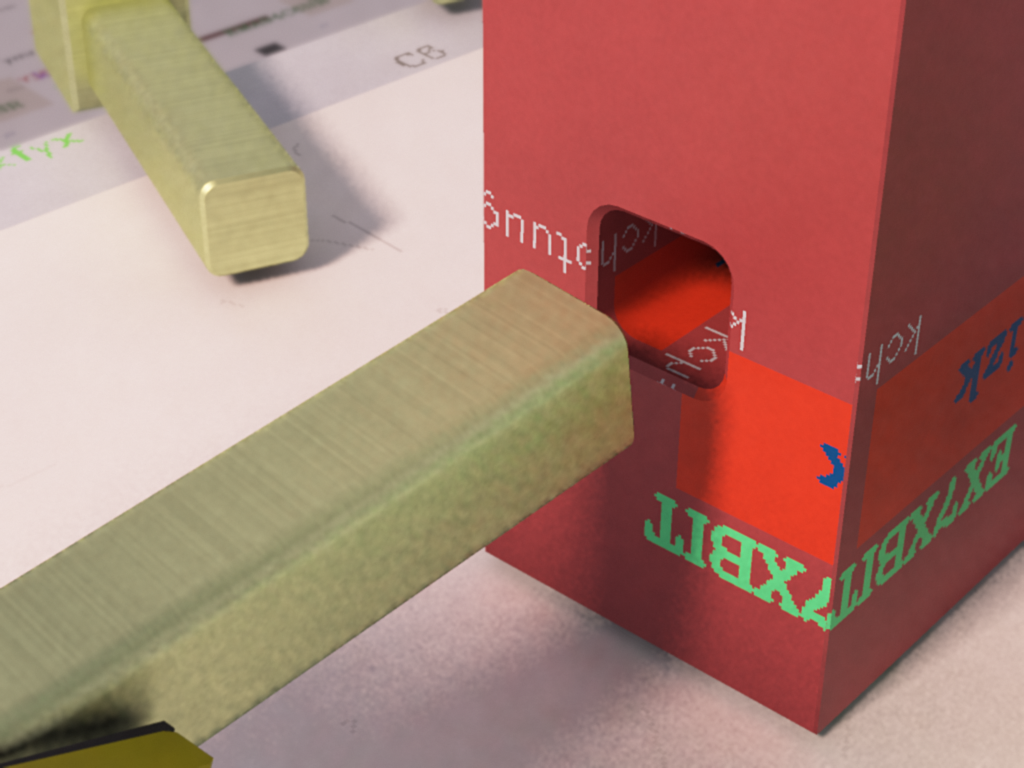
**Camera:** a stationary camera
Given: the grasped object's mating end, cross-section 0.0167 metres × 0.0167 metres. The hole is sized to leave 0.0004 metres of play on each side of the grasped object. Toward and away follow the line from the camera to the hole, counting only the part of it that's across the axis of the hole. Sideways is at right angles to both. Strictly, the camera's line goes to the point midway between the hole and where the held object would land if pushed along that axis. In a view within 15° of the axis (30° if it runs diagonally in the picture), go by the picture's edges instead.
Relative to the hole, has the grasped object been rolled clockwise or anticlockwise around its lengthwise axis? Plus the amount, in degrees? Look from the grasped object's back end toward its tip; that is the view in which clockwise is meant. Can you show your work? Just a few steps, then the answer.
Across its tip, its midline runs from (526, 324) to (630, 387)
Matched to the hole, that would run from (526, 324) to (630, 387)
So it's rolled about 0°
Answer: 0 deg
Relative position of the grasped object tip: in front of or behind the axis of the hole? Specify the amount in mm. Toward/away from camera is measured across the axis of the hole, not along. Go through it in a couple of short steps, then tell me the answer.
Tip at (577, 355), hole at (656, 303)
Gap along the axis ≈ 14.4 mm
Pushed straight in, it lands at (663, 300)
Its miss has a component of 7.7 px toward the viewer
Scale that way ≈ 6.49 px/mm
Offset = 7.7 / 6.49 = 1.2 mm
Answer: In front, 1.2 mm
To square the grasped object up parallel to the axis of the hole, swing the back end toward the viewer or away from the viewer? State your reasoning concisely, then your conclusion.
If it were straight, the grasped object would be seen about 49° from end-on
It's seen about 60° from end-on
Its back end leans 60 - 49 = 11° away from the viewer, so its tip points toward the viewer
Answer: Toward
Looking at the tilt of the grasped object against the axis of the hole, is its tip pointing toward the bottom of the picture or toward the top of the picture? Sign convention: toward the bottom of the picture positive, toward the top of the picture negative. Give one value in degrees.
0
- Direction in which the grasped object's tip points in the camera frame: [0.74, -0.48, 0.47]
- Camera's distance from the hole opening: 21.3 cm
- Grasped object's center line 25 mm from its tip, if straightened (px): (408, 463)
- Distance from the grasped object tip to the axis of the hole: 1.2 mm
